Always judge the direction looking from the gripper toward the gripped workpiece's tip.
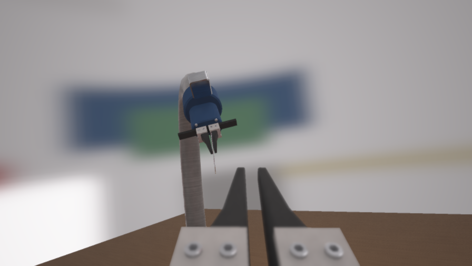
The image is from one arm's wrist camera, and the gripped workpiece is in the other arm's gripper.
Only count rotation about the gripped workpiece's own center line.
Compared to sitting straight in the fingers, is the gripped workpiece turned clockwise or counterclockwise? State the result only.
Counterclockwise
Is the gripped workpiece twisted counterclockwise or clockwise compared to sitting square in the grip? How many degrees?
8° counterclockwise
